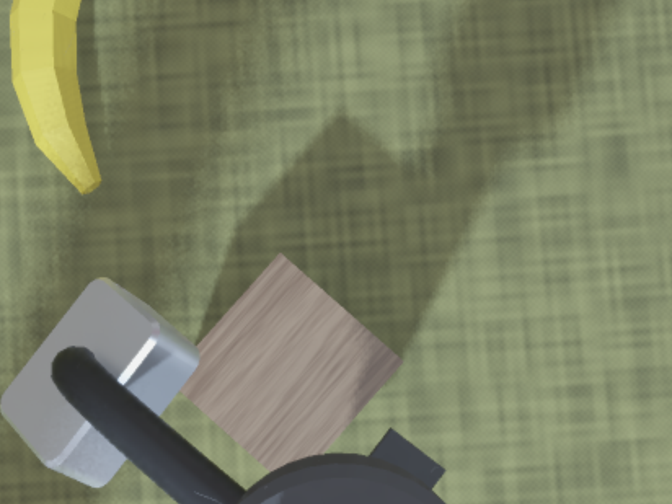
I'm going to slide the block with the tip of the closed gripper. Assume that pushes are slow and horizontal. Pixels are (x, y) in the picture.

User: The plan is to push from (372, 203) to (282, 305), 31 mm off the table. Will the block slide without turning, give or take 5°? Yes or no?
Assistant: No
